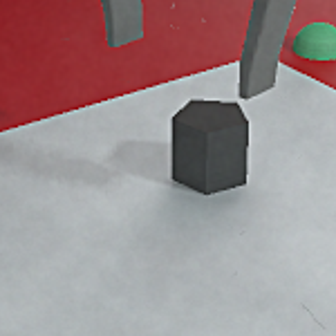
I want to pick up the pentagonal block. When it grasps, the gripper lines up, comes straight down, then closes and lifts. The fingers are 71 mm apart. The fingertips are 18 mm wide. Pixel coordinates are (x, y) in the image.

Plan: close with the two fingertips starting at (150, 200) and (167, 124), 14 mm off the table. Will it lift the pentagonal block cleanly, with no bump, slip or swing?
No.
